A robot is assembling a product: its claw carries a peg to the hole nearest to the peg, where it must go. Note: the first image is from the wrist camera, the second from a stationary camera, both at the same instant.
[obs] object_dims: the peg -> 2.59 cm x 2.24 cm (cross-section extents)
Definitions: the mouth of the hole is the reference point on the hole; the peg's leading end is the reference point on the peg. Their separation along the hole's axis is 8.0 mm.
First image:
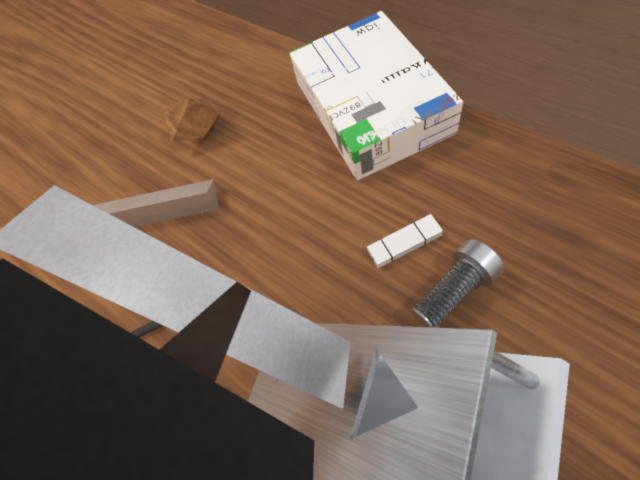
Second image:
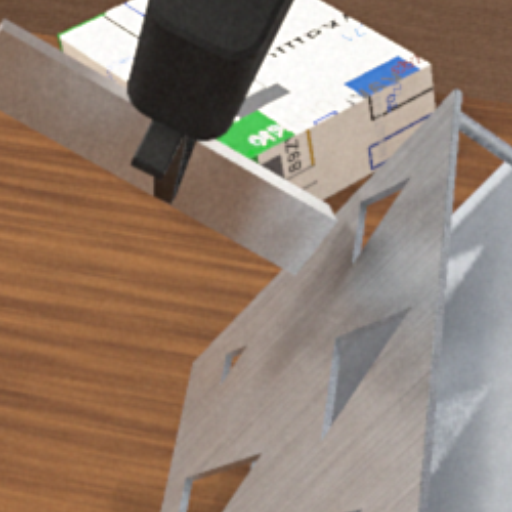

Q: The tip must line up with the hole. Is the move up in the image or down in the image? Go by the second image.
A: Up
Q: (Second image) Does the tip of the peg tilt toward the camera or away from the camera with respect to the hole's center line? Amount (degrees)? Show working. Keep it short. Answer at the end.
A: If it were straight, the peg would be seen about 73° from end-on
It's seen about 79° from end-on
Its tail end leans 79 - 73 = 6° away from the camera, so its tip points toward the camera
Answer: Toward, 6°
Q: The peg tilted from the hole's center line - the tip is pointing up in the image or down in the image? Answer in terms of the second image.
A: Up
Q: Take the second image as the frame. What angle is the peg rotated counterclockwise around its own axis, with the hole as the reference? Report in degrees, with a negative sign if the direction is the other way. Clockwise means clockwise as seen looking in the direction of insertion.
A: -32
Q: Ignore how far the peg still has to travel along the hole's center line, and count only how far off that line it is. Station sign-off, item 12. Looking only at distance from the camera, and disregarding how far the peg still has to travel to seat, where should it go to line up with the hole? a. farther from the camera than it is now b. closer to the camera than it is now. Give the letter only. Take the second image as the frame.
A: b
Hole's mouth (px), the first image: (379, 396)
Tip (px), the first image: (334, 380)
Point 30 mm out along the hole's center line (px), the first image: (306, 366)
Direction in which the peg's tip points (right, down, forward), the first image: [0.82, 0.50, 0.29]
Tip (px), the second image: (320, 233)
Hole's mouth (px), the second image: (374, 214)
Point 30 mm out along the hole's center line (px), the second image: (292, 161)
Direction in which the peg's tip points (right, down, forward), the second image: [0.81, 0.46, 0.35]
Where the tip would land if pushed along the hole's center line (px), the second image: (341, 247)
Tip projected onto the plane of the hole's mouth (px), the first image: (351, 387)
